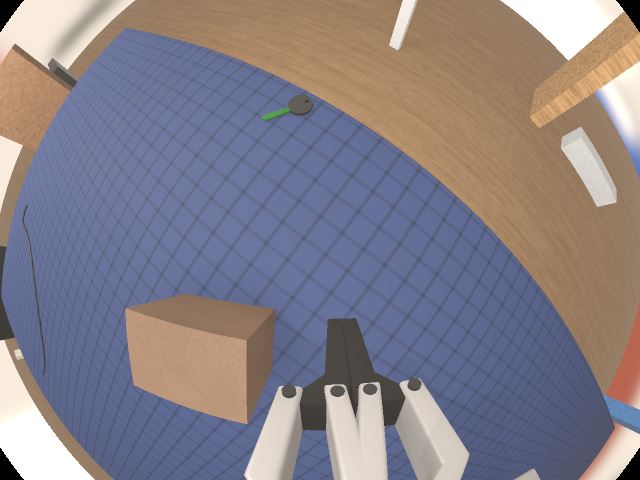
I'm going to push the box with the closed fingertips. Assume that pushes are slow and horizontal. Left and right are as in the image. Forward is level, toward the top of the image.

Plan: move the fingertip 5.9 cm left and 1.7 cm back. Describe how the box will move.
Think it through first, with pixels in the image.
The push goes from [341, 332] to [230, 358].
In the image, it goes mostly left.
The center of mass is at [206, 347]. Projected to the push's height, it's at [184, 364].
The push's line passes through the center of mass.
Pushing left, through the center of mass, slides it with almost no turn.
Answer: It slides along with almost no turn.
